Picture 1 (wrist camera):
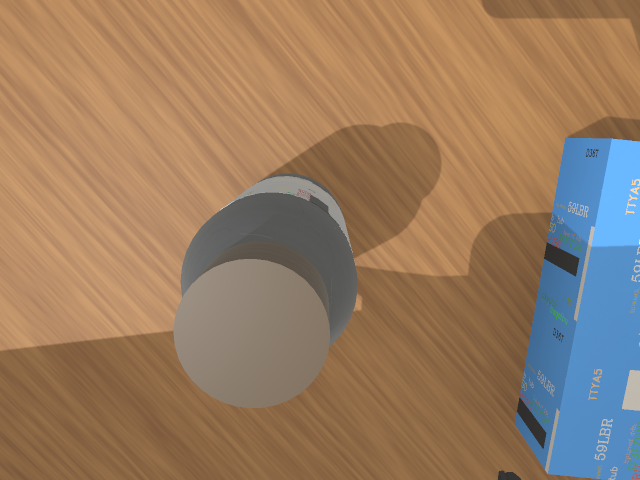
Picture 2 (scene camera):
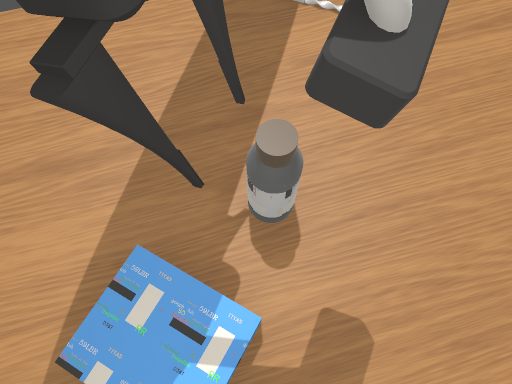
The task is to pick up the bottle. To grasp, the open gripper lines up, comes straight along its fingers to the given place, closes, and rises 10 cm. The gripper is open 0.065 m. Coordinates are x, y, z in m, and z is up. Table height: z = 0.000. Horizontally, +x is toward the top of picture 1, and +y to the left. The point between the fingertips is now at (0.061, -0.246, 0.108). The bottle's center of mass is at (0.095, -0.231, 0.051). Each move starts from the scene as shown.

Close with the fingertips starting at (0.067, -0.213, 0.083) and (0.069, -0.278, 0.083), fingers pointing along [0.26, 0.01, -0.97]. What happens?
The fingers miss it, and close on air.

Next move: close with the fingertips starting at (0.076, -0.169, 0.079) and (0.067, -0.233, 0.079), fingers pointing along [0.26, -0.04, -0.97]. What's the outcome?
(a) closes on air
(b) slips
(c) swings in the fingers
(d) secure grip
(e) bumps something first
a

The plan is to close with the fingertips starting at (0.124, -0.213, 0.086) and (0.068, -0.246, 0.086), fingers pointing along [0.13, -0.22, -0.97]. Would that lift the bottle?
Yes

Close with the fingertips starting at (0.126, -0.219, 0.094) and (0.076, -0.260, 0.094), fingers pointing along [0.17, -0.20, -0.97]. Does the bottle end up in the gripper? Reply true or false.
true

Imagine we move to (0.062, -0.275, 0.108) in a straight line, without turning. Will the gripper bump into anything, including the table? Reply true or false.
false

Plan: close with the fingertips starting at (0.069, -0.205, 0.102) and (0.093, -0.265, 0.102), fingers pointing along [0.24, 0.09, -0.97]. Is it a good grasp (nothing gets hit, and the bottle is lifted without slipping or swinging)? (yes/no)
no

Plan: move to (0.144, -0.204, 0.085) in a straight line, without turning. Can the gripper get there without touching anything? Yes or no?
Yes

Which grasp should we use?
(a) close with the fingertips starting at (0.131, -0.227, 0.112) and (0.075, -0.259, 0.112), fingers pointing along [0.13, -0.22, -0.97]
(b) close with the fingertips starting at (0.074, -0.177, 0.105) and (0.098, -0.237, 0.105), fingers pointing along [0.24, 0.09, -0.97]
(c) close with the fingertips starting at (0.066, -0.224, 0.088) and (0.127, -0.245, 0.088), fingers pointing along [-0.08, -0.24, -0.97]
(c)

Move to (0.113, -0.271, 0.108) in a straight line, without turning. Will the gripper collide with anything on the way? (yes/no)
yes

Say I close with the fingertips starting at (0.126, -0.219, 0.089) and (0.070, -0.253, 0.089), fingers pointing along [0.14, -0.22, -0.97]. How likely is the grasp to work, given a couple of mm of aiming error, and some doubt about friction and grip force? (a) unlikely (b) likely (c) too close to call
b
